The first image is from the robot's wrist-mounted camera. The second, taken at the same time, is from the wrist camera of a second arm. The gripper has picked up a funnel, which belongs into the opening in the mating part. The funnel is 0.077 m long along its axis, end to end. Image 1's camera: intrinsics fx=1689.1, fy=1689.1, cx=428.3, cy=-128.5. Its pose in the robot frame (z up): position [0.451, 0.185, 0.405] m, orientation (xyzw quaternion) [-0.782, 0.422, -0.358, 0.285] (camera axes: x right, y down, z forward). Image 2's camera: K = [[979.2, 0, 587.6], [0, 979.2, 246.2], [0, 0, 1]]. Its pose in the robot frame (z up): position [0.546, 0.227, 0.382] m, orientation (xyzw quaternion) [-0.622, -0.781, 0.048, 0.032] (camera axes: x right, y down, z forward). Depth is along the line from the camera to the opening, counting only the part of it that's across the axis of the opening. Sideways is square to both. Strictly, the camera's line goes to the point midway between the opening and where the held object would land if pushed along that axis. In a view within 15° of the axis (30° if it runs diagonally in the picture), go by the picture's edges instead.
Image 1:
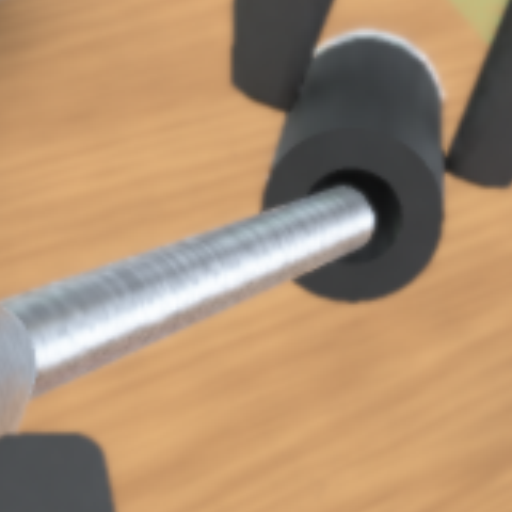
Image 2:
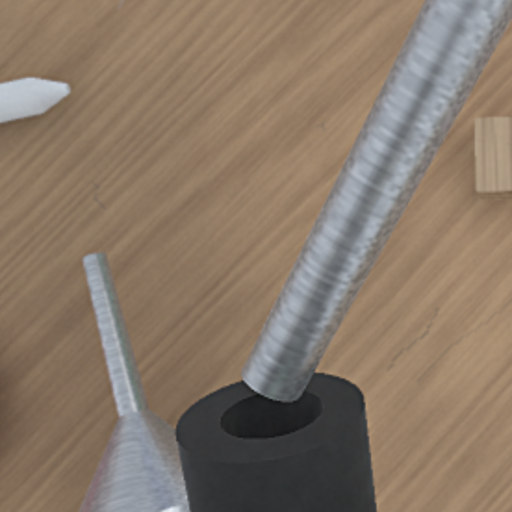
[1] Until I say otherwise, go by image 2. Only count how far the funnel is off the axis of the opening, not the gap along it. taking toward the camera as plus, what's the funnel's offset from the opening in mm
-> +1.3 mm

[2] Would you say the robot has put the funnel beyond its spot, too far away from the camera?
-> No

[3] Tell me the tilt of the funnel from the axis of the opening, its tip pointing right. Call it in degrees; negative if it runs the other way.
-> -31

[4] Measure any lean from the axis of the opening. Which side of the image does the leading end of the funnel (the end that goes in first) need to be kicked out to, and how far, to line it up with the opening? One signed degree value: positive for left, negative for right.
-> -31°
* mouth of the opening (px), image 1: [351, 216]
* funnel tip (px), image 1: [346, 218]
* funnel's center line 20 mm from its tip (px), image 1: [204, 274]
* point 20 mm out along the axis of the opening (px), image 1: [339, 309]
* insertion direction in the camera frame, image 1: [0.01, -0.17, 0.99]
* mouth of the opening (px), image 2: [272, 413]
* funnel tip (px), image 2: [271, 382]
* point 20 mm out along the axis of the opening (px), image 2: [242, 208]
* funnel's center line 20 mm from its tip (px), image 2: [371, 194]
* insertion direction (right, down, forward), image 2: [0.02, 0.94, 0.34]
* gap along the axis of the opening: 3.7 mm
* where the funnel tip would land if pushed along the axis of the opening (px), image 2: [276, 418]
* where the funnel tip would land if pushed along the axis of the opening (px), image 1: [348, 202]
